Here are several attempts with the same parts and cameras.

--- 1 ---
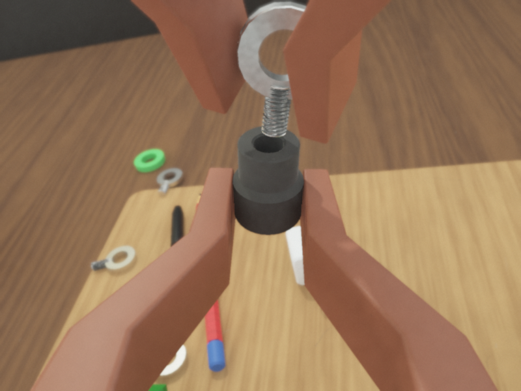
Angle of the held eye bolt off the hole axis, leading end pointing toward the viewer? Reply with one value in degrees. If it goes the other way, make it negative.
7
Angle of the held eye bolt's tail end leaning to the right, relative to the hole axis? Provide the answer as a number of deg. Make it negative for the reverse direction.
6
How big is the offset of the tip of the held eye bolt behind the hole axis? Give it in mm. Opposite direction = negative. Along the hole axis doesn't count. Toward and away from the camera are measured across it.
1
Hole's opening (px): (268, 142)
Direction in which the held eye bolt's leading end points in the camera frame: [-0.10, 0.81, 0.58]

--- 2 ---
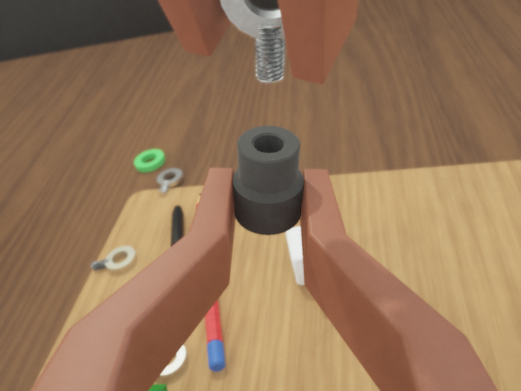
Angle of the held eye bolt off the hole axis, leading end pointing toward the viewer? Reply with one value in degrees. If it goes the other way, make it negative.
0
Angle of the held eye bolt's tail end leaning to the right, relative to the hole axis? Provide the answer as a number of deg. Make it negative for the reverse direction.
0
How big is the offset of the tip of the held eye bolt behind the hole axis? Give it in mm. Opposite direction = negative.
0
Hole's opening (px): (268, 142)
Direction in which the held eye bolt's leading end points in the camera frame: [0.00, 0.74, 0.67]

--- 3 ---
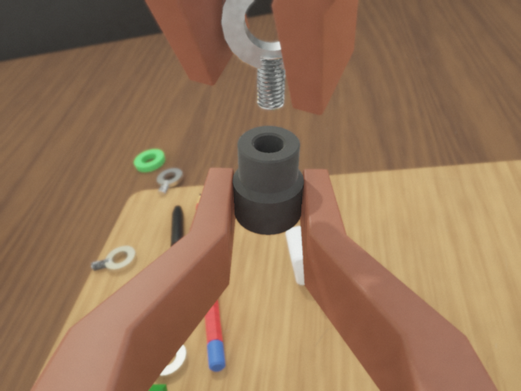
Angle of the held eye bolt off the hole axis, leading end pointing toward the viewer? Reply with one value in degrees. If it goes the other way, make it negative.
0
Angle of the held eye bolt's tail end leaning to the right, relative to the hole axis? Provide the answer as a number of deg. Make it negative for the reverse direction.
0
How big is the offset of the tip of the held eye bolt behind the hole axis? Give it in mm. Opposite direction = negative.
0
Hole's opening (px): (268, 142)
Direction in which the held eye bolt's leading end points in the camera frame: [0.00, 0.74, 0.67]
